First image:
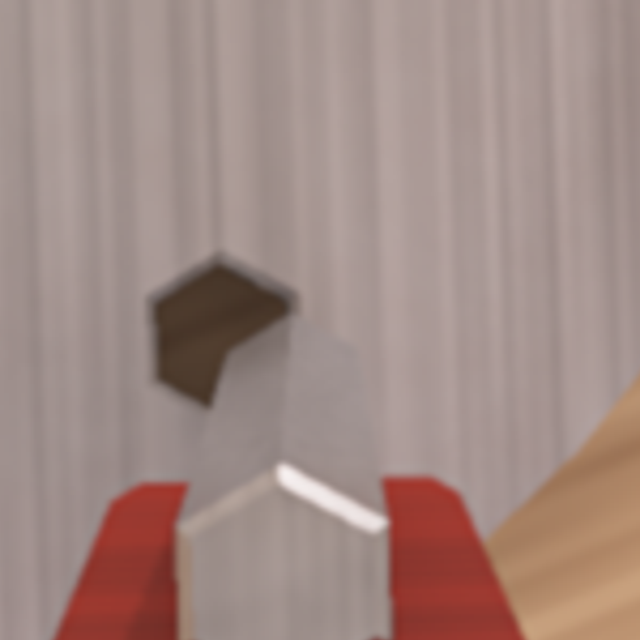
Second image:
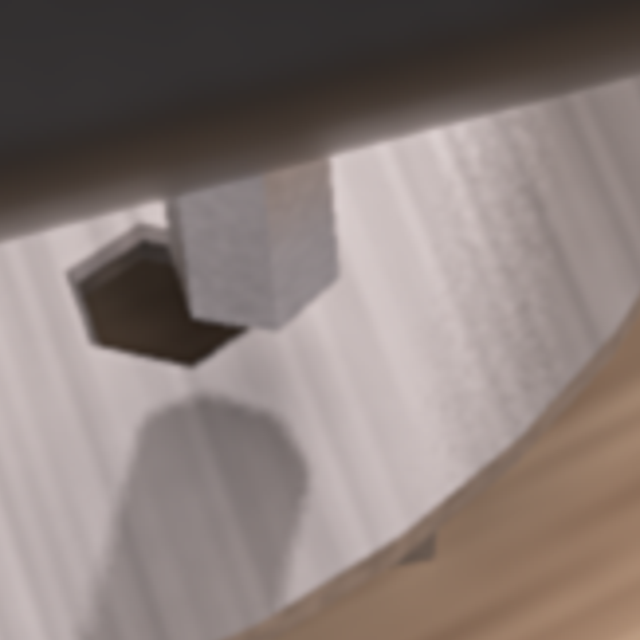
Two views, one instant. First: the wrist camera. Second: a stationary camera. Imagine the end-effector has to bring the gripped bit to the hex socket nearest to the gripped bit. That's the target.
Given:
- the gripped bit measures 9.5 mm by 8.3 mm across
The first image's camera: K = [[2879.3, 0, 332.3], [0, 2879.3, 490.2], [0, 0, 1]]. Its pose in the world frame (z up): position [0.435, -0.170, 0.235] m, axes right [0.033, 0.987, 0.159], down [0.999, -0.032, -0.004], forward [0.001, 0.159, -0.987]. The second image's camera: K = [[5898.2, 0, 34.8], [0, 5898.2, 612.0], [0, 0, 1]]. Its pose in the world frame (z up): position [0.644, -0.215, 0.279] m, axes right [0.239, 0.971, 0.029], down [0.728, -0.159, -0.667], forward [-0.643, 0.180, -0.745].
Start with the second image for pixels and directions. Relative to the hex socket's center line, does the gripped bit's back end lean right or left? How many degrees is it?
left, 6°

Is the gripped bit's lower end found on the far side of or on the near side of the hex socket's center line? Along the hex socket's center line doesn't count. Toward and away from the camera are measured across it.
near side

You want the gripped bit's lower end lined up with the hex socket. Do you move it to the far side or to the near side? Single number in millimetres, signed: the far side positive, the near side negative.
2.0

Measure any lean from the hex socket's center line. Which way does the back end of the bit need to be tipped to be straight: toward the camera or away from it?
The back end needs to be tipped away from the camera.

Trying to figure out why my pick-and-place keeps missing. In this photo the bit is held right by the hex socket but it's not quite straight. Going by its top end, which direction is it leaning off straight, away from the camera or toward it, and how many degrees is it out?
Toward the camera, 11°

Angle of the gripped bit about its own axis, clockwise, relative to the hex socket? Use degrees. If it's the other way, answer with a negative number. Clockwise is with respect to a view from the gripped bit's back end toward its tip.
0

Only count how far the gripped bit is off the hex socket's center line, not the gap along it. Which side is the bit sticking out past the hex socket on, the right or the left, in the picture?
right
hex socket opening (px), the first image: (224, 339)
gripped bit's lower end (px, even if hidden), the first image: (294, 387)
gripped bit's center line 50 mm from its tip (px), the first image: (288, 504)
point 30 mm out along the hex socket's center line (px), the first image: (291, 308)
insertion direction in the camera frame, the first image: [-0.16, 0.00, 0.99]
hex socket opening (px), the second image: (166, 294)
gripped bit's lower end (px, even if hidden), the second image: (254, 269)
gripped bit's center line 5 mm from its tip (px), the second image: (249, 215)
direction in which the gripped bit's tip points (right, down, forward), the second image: [0.09, 0.52, 0.85]
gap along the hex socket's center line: 4.5 mm
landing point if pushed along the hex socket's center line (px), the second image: (250, 327)
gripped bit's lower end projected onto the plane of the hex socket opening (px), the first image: (284, 389)

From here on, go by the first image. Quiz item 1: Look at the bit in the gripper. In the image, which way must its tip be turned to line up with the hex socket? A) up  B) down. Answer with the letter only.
B

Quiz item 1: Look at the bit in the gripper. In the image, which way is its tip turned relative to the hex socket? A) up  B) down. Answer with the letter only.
A

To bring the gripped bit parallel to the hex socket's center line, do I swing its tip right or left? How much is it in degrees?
left, 9°

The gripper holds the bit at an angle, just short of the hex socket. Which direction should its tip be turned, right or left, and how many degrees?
Left, 9 degrees
